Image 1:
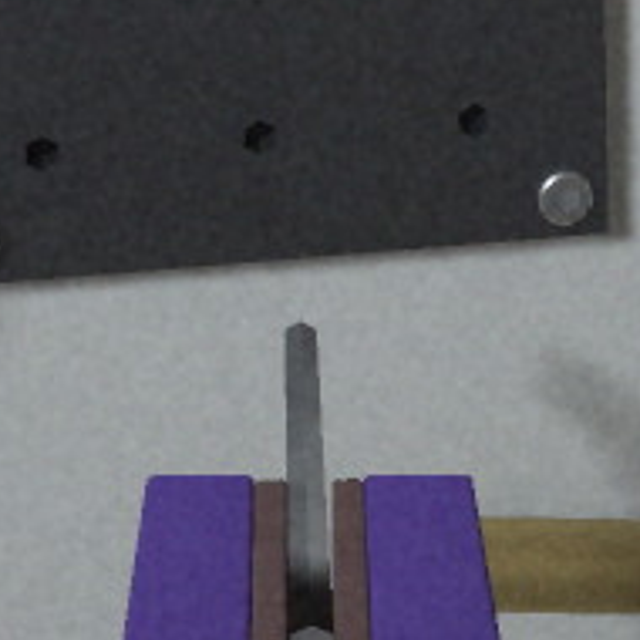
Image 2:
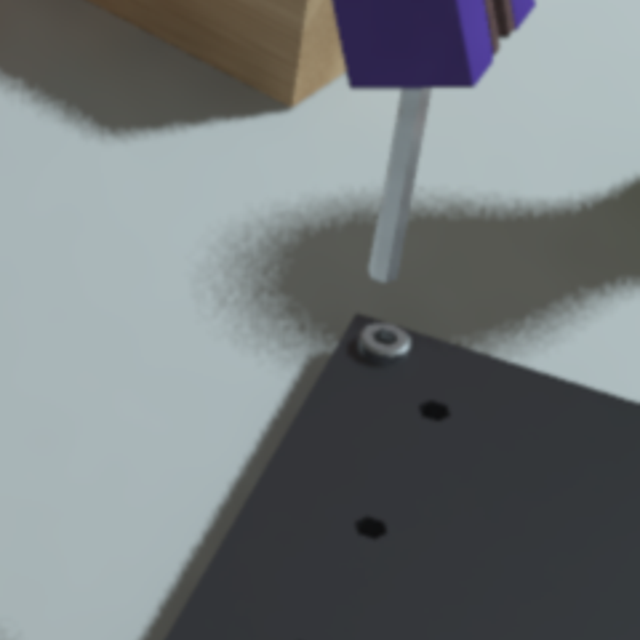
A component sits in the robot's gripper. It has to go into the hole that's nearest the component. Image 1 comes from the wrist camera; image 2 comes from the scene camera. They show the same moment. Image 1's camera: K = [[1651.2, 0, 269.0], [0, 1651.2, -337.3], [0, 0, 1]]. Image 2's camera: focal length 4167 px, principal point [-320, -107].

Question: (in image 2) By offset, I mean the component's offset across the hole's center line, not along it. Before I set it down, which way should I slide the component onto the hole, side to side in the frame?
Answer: Right
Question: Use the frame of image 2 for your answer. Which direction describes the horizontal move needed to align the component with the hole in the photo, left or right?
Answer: Right
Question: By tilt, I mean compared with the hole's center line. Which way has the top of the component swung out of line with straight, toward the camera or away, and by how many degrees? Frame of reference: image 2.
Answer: Away from the camera, 5°
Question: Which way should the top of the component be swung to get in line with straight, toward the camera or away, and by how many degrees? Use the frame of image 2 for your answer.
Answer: Toward the camera, 5°
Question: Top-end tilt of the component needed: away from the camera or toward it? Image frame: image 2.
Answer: The top end needs tilting 5° toward the camera.
